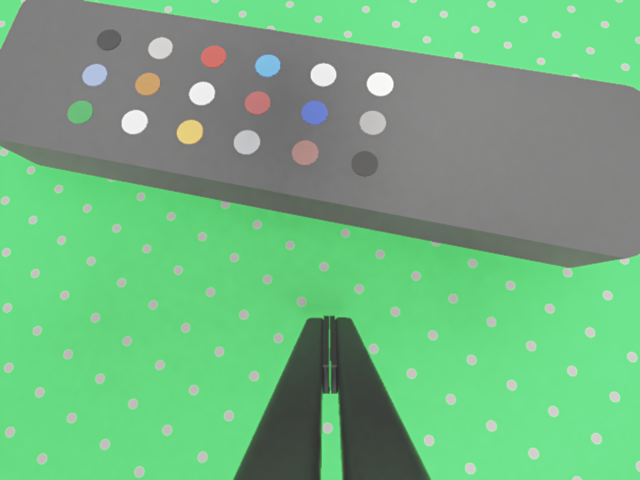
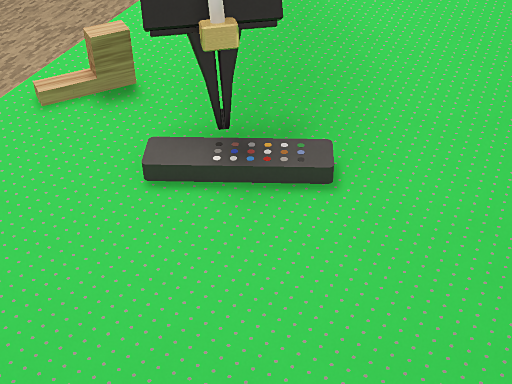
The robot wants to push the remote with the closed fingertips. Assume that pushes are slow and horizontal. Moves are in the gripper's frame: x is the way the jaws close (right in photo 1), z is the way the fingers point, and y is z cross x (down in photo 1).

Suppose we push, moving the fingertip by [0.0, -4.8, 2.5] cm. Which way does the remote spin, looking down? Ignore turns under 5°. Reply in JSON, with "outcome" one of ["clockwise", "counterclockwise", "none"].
{"outcome": "counterclockwise"}
